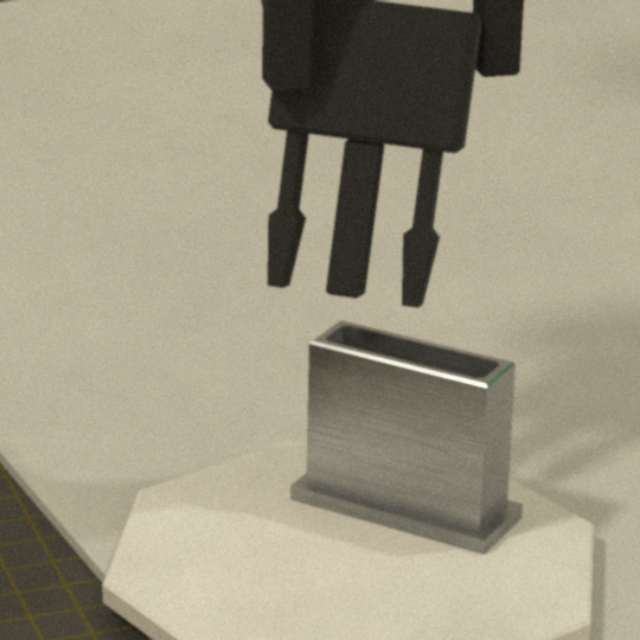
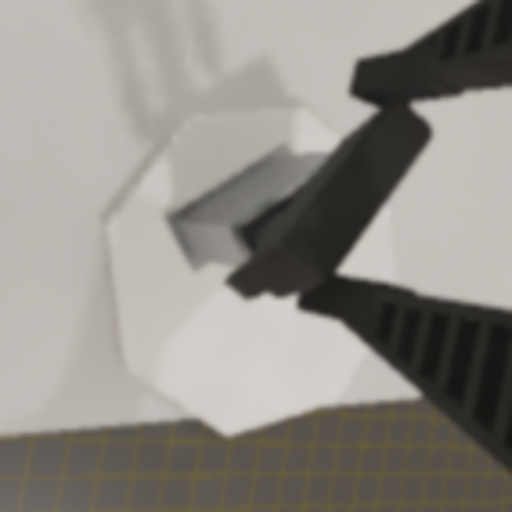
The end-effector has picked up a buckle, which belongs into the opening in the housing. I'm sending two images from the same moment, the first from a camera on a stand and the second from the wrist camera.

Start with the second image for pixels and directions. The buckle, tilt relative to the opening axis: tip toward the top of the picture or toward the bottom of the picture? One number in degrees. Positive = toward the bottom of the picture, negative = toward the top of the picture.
12.9
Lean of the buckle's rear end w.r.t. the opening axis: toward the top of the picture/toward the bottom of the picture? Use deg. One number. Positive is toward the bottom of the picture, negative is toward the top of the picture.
-12.9
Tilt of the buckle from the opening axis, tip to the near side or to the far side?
far side
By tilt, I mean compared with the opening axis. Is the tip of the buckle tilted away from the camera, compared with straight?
Yes
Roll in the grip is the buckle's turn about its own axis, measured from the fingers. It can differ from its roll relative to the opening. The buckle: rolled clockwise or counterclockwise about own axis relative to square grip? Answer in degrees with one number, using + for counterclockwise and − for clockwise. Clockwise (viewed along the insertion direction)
-25.2
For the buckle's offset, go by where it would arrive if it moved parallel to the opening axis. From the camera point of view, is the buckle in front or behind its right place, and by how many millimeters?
In front, 9.8 mm
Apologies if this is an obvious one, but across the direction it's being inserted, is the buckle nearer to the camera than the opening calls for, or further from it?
nearer
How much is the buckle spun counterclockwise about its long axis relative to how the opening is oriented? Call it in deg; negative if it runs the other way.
17.4
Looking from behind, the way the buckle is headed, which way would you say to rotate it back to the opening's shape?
Clockwise.
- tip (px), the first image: (345, 295)
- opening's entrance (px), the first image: (411, 351)
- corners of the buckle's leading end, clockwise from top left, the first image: (266, 285), (274, 282), (423, 304), (418, 308)
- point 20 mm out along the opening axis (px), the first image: (415, 240)
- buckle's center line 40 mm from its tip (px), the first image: (376, 56)
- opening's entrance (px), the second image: (298, 208)
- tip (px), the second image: (272, 242)
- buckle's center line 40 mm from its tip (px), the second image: (343, 197)
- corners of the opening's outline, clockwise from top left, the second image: (237, 228), (341, 159), (355, 188), (253, 259)
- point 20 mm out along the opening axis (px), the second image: (349, 210)
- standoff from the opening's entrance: 7.6 mm
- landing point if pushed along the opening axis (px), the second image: (255, 240)
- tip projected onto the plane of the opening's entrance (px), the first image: (344, 336)
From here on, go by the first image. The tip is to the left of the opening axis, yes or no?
yes
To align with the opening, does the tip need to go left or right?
right
